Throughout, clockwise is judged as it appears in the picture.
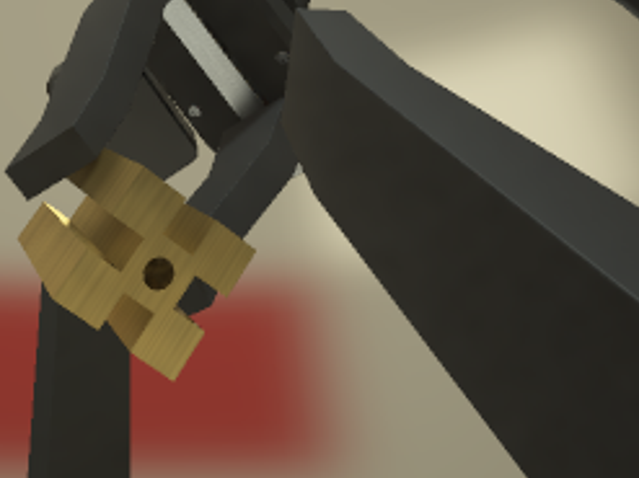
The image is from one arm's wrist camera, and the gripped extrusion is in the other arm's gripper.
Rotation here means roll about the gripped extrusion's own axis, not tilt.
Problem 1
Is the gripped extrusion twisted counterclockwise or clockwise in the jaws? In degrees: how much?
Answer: 15 degrees counterclockwise
